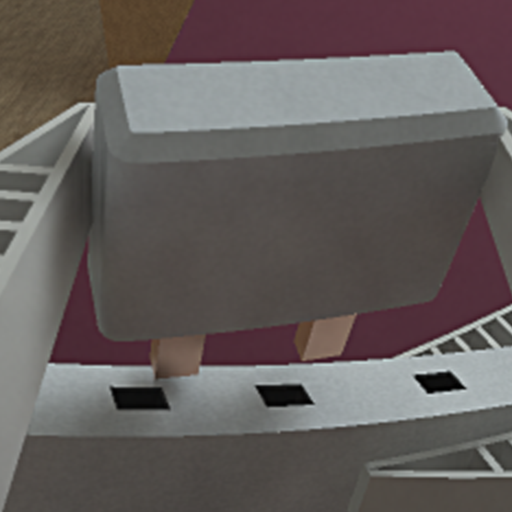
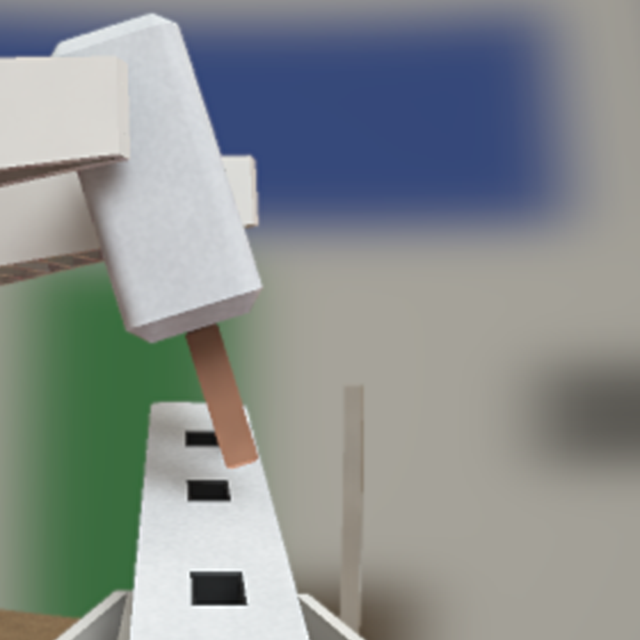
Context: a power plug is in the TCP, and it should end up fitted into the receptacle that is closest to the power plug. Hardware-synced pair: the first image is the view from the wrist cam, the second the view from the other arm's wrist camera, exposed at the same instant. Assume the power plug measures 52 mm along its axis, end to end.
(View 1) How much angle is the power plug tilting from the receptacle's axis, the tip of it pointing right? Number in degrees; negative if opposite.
1

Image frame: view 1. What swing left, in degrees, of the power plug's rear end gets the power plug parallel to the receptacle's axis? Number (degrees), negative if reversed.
-1

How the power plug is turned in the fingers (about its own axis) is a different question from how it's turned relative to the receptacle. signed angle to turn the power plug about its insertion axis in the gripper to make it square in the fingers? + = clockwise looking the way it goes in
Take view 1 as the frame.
+17°

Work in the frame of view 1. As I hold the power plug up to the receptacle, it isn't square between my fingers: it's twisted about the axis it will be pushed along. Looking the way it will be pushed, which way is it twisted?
Counterclockwise

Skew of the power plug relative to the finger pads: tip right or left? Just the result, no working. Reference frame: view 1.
left

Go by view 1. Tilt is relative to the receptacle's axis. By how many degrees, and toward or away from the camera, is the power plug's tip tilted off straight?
21 degrees, away from the camera.

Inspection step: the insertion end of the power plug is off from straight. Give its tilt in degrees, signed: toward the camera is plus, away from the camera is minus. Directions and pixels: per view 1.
-21°

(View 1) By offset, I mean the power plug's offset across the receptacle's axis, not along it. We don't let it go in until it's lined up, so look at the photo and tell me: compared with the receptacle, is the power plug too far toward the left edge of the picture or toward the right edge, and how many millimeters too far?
Toward the right edge, 3.1 mm

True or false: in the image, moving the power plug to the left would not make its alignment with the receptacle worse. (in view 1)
True

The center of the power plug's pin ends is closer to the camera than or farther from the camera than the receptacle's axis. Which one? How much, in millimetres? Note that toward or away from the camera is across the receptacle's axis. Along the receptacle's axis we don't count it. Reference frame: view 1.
farther, 6.2 mm

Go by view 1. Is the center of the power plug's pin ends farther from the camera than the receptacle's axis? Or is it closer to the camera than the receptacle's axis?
farther

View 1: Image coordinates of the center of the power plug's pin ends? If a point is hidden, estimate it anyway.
(246, 359)

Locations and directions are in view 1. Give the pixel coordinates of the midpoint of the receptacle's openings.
(214, 398)

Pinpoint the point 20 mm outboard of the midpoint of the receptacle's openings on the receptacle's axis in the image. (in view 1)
(243, 285)

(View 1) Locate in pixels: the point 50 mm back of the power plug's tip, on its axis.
(309, 104)

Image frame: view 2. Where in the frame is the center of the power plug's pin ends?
(239, 447)

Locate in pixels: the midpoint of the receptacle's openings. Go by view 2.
(205, 462)

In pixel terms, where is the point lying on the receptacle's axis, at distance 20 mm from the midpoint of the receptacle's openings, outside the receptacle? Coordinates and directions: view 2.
(208, 320)

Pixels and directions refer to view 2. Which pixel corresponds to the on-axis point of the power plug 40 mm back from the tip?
(148, 158)

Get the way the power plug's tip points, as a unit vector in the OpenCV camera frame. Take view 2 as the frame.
[0.30, 0.95, 0.06]

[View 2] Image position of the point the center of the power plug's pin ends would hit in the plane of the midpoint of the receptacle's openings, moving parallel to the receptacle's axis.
(238, 476)

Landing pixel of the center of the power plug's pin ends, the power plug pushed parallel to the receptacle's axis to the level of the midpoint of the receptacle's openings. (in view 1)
(241, 380)
